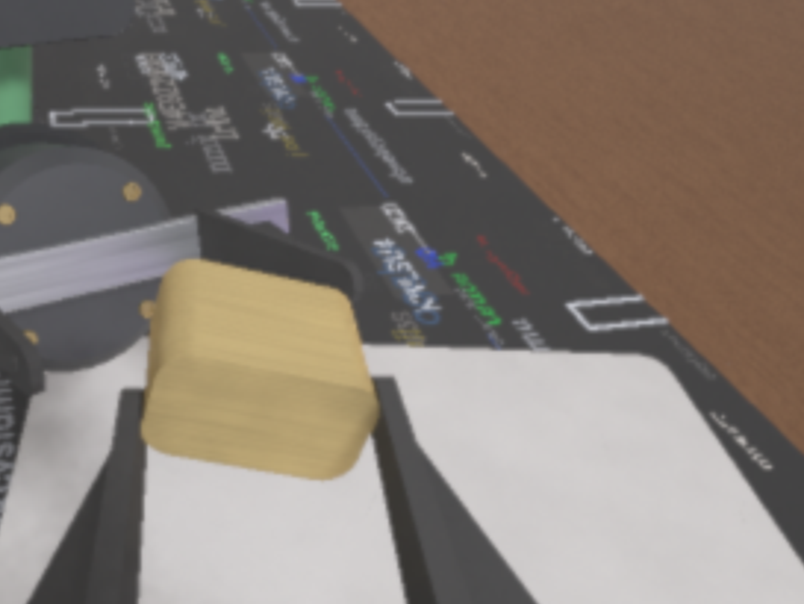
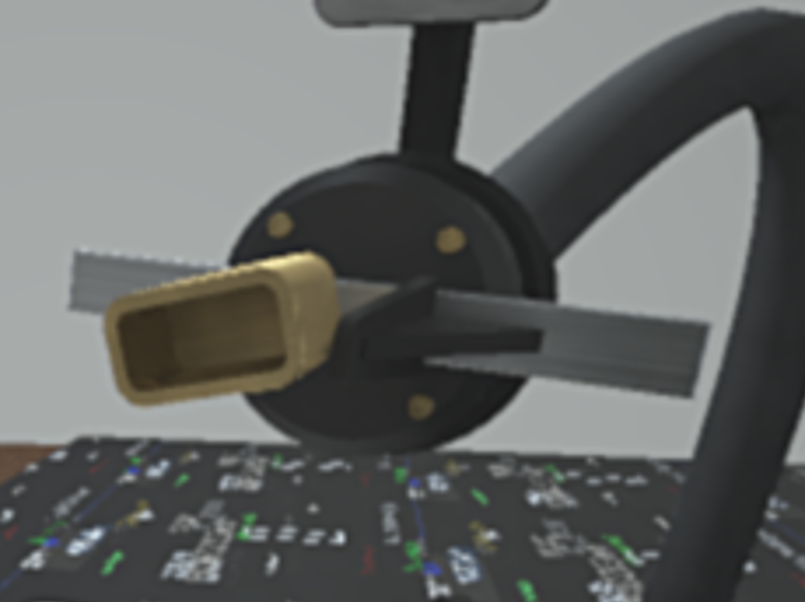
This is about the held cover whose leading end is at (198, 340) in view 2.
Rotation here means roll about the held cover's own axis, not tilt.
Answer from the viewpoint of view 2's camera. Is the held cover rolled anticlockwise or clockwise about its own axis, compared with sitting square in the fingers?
Anticlockwise
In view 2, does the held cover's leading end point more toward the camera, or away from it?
Toward
